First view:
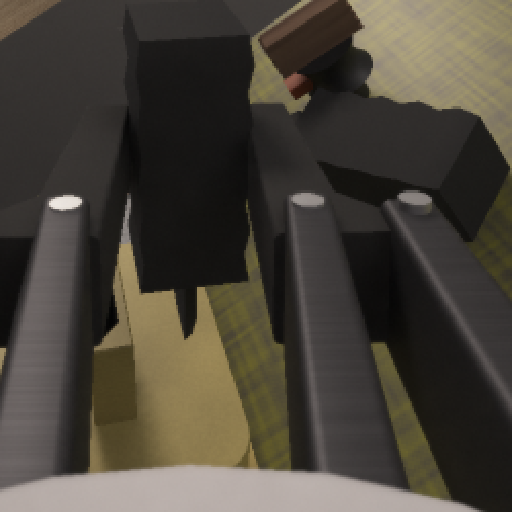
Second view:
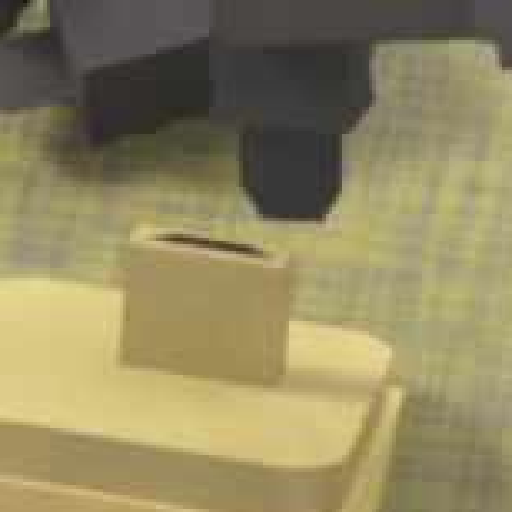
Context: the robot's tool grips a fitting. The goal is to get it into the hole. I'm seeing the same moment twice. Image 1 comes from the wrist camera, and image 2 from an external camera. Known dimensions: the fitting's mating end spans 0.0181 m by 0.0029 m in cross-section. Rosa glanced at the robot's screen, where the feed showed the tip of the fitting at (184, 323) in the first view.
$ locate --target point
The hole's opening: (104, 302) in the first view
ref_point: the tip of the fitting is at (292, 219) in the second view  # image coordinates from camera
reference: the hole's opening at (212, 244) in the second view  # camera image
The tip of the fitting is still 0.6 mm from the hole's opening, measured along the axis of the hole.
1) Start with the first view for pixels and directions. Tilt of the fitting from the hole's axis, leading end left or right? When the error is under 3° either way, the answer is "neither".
neither
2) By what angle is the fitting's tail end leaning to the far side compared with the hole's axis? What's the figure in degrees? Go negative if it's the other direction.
5.6
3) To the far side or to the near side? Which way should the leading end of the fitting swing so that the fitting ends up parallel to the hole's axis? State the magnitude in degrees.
Far side, 5.6°
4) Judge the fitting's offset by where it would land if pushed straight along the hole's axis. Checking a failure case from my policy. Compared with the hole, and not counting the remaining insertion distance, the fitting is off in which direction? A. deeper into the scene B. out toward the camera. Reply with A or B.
B
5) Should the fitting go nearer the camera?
No
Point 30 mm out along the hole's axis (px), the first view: (97, 196)
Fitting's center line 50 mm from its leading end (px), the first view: (184, 119)
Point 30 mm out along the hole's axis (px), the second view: (226, 68)
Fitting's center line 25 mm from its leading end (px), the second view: (293, 75)
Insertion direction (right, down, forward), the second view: [-0.11, 0.85, 0.51]
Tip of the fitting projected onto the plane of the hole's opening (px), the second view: (292, 223)
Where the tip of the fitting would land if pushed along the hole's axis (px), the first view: (184, 325)
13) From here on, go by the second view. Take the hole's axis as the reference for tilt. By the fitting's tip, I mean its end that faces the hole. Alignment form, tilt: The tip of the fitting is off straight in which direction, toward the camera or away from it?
The tip is off straight by 2.5° toward the camera.
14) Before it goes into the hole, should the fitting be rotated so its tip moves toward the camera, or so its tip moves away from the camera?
It should be rotated so its tip moves away from the camera.
